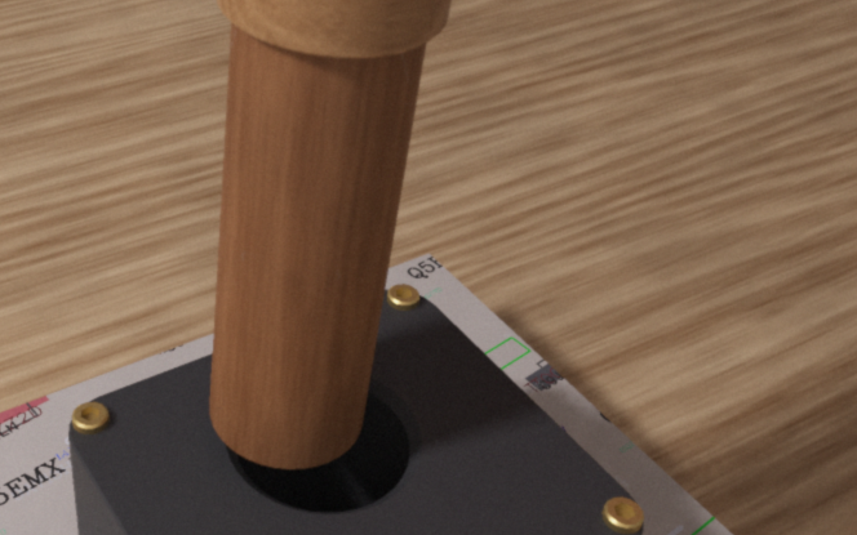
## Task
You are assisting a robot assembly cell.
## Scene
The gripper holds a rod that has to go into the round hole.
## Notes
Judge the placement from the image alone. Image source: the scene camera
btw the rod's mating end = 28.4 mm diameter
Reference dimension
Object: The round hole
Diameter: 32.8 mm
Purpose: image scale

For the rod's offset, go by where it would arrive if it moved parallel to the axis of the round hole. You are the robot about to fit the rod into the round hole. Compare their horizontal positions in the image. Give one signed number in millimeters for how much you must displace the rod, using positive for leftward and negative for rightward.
-7 mm
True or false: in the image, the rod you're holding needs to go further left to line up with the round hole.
False
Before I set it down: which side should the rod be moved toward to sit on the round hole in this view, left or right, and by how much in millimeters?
Right, 7 millimeters
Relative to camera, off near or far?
Far
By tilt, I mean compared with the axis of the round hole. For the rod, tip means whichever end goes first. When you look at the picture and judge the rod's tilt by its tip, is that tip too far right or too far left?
The tip is too far left.
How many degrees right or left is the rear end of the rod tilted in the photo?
2° right.
